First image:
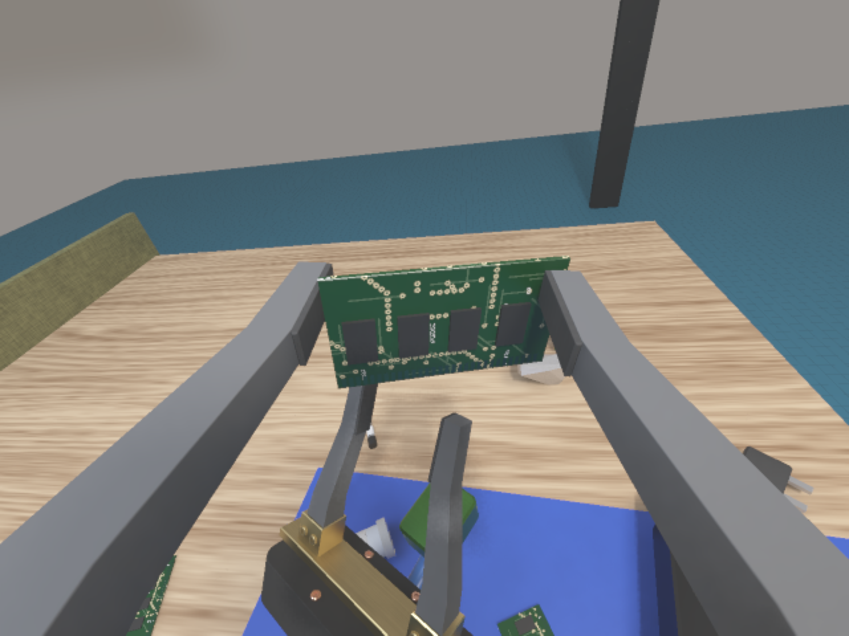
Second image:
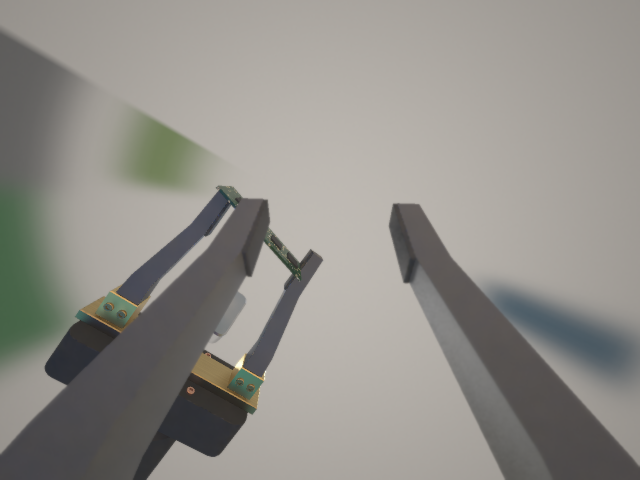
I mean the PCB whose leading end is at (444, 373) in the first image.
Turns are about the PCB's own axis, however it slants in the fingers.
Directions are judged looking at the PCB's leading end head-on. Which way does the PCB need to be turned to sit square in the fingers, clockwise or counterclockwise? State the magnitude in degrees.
14 degrees counterclockwise
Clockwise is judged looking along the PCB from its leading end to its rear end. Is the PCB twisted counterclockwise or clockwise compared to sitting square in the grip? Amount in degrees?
14 degrees clockwise
